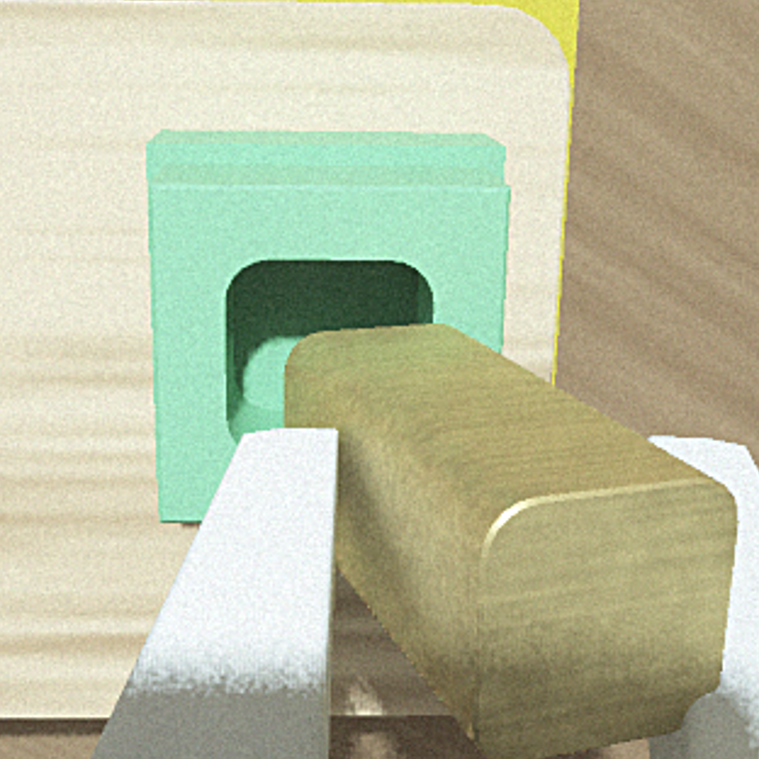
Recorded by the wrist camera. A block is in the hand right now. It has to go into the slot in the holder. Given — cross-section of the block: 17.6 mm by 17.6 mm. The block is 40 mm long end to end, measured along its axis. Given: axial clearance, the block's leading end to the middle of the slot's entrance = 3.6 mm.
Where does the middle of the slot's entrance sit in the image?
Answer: (329, 361)
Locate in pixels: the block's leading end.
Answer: (377, 421)
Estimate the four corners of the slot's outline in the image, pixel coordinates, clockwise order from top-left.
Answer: (223, 259), (435, 260), (428, 459), (226, 459)
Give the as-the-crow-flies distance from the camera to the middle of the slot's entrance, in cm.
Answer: 11.4 cm
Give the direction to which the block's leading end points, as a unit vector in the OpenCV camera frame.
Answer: [-0.33, -0.28, 0.90]
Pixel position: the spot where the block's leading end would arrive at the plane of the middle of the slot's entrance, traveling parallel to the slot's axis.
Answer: (374, 409)
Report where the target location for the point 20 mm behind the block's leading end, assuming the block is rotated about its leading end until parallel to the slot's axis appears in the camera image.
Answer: (393, 504)
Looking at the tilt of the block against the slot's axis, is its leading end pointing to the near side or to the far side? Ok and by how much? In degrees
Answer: 3.2° to the near side
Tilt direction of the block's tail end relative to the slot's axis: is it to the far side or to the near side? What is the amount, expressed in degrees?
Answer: 3.2° to the far side
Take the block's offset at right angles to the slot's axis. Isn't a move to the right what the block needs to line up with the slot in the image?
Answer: No
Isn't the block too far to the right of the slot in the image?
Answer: Yes
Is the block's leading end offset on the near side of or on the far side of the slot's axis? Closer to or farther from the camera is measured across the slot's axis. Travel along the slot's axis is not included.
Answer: far side
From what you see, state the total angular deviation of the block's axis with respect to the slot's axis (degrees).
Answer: 17.0
